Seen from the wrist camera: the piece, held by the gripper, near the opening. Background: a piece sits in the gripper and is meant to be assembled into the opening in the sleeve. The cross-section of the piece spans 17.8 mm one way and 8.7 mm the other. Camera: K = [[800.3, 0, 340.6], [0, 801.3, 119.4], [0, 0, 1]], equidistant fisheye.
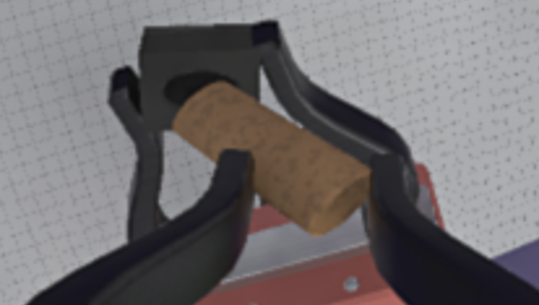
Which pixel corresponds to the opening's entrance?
(200, 91)
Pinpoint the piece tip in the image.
(200, 107)
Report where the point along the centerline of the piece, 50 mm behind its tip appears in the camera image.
(328, 193)
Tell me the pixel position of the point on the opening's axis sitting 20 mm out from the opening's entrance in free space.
(200, 123)
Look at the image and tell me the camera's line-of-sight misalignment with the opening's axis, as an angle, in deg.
21 degrees
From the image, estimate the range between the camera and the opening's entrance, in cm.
20.2 cm
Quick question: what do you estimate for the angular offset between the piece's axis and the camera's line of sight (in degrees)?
37 degrees
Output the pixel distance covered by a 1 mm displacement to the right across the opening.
4.0
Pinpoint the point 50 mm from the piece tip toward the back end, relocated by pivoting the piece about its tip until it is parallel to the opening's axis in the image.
(201, 210)
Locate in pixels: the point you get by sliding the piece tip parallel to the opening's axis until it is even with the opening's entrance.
(200, 91)
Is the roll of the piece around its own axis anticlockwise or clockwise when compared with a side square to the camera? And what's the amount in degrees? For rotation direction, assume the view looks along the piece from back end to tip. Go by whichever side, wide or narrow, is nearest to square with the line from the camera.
Clockwise, 20 degrees
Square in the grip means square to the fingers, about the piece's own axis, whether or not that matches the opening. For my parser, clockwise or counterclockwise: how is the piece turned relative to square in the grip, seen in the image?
counterclockwise
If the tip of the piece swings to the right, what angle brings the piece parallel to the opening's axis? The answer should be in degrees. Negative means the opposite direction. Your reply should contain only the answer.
+29
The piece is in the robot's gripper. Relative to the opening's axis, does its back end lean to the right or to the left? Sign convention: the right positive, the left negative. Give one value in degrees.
+29
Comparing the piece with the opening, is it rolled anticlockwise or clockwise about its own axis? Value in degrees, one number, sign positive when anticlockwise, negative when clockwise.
+28
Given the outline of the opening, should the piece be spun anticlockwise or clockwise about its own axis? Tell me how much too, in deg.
Clockwise, 28 degrees
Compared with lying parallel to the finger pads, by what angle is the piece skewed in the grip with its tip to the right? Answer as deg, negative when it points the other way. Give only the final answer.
-39
